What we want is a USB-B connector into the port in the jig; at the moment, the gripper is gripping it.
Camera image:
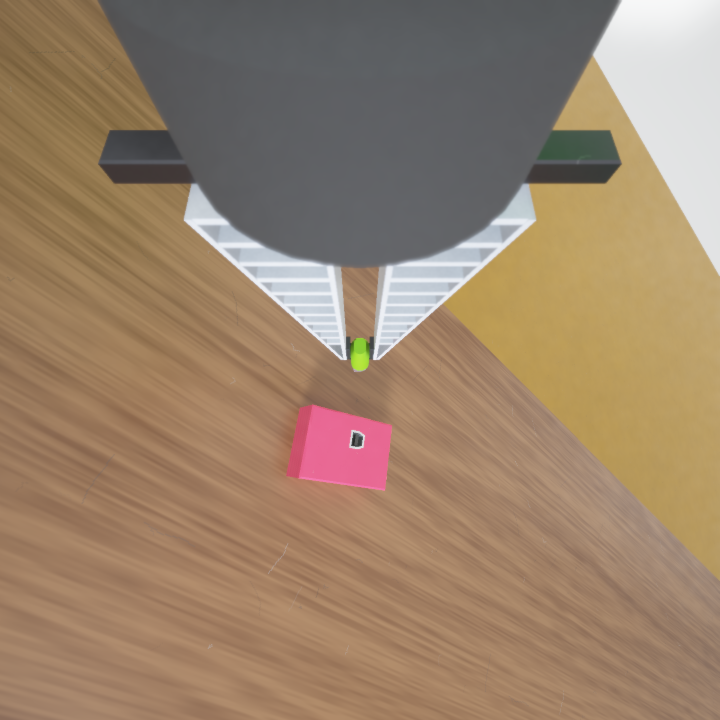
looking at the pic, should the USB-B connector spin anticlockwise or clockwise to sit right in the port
clockwise
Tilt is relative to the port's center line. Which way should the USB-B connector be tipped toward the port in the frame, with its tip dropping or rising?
rising
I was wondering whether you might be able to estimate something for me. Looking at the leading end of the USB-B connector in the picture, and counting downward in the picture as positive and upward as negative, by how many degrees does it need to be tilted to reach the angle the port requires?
-12°
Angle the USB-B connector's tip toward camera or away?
toward
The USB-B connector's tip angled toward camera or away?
away
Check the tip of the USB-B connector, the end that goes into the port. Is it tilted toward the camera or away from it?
Away from it
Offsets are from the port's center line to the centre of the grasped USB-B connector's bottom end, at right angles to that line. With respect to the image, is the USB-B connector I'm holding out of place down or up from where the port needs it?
up
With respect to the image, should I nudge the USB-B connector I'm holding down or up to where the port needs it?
down
